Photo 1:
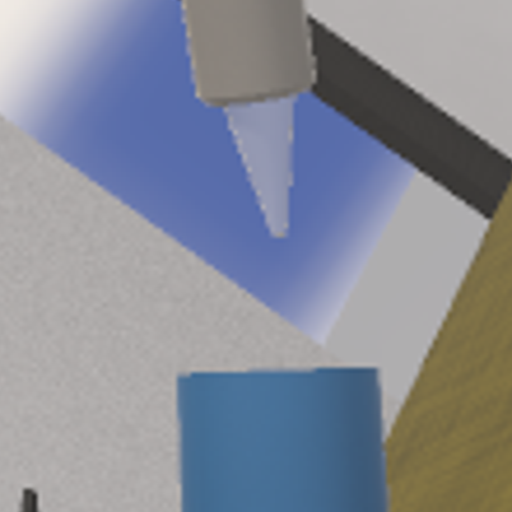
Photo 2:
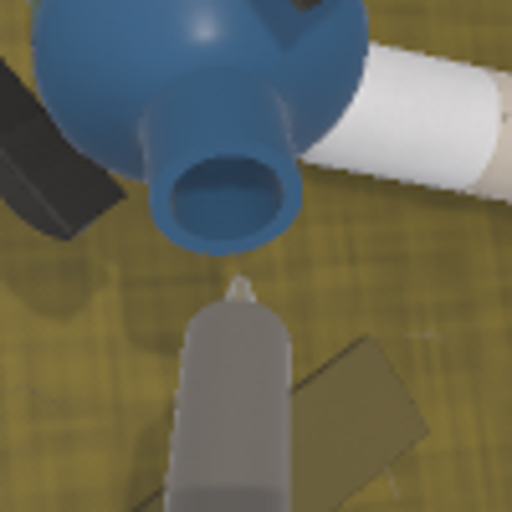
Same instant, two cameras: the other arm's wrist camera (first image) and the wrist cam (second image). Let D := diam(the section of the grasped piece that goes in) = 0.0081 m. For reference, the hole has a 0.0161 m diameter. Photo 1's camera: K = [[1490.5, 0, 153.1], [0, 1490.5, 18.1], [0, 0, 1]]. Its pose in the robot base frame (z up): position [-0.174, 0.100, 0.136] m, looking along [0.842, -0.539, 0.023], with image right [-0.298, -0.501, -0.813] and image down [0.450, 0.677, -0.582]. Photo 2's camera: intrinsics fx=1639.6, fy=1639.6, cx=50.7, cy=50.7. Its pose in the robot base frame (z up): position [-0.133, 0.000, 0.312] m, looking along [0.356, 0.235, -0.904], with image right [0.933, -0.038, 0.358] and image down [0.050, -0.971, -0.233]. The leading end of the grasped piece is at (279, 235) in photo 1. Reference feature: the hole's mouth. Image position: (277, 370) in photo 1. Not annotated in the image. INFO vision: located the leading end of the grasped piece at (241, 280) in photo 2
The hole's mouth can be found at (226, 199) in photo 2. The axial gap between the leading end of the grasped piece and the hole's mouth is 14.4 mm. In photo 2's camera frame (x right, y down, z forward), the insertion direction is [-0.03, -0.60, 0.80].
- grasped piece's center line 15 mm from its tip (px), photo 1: (258, 100)
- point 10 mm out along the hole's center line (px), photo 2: (235, 248)
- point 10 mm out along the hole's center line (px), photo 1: (272, 275)
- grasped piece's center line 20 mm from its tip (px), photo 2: (236, 360)
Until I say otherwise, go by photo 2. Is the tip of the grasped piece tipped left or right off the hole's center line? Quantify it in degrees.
7° right
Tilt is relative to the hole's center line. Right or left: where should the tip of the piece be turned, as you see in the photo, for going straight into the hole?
left
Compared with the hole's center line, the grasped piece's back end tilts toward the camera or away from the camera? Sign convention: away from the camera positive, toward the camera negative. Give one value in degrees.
-17
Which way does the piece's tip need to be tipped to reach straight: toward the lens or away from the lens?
Toward the lens, by 17°.
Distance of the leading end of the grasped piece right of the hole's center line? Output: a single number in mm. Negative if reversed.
0.0
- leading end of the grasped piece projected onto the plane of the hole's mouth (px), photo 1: (287, 370)
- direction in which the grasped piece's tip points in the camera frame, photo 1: [0.16, 0.99, 0.05]
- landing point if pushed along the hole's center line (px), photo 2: (228, 207)
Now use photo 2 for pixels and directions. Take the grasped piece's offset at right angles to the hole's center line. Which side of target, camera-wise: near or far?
Far.
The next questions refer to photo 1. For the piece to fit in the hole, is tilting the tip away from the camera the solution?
No
